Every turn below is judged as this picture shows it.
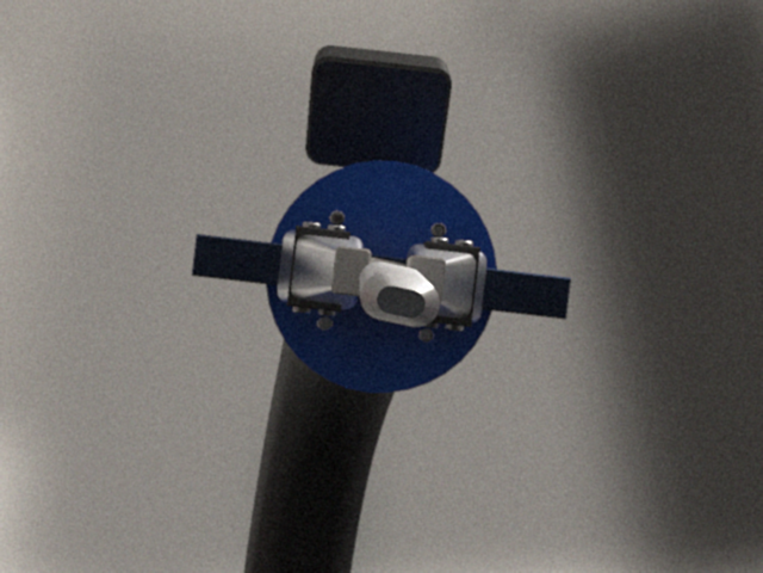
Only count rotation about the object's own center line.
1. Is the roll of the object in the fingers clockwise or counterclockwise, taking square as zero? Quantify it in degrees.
clockwise, 5.4°

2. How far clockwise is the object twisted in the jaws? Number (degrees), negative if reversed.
5.4
